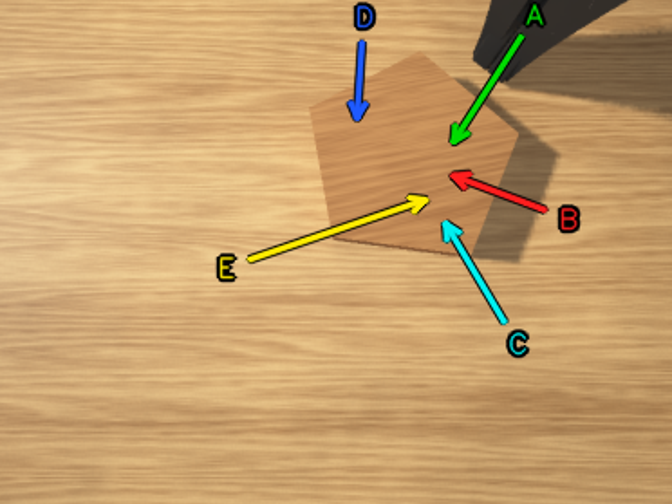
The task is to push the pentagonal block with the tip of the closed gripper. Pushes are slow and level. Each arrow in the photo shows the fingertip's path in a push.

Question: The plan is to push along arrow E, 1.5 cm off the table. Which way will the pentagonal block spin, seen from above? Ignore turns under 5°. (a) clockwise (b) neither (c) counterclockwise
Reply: c

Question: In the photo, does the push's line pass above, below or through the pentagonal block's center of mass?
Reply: Below it

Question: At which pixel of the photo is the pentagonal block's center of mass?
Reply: (405, 160)

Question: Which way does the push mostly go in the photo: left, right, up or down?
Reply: right

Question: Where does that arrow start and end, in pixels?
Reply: From (249, 259) to (425, 199)
